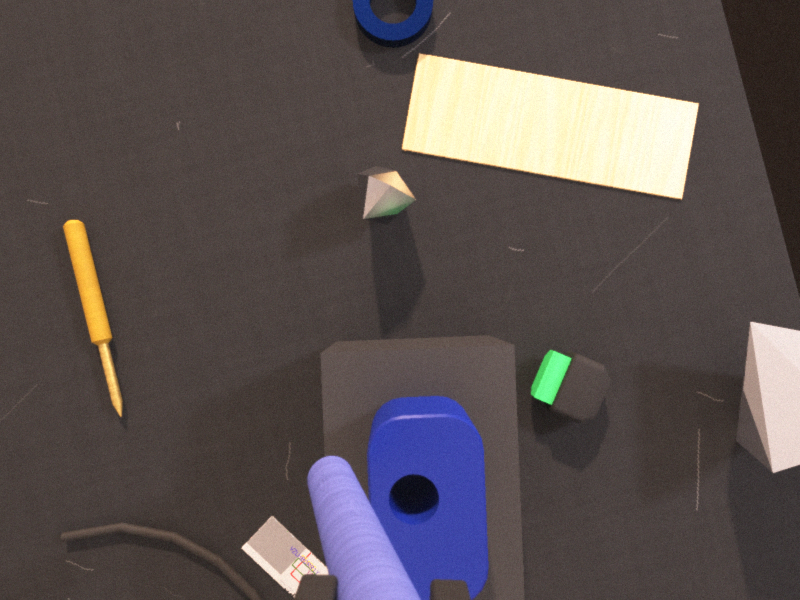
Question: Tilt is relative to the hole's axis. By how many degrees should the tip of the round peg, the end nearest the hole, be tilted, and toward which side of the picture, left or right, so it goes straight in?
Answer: 13° to the right
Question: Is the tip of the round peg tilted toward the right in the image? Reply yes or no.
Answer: no
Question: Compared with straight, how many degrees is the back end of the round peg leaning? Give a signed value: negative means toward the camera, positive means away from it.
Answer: -2°
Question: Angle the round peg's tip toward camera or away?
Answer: toward
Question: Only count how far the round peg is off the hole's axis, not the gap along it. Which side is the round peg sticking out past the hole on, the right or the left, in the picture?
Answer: left
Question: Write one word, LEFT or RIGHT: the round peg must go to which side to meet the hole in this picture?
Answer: RIGHT
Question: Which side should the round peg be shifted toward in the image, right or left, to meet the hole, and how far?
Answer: Right, 27.6 mm
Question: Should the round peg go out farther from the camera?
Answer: Yes
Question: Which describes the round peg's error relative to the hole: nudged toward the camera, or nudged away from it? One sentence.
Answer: It's nudged toward the camera.
